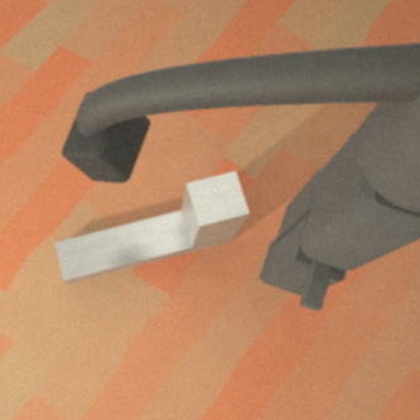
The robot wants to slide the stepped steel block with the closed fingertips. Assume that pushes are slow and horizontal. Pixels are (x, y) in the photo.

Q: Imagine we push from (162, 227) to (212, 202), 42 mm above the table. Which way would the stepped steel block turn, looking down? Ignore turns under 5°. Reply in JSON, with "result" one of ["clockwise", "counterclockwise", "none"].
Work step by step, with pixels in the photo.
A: In the photo, it goes mostly right.
The center of mass is at (174, 229). Projected to the push's height, it's at (175, 220).
The push's line passes through the center of mass.
Pushing right, through the center of mass, slides it with almost no turn.
Answer: {"result": "none"}
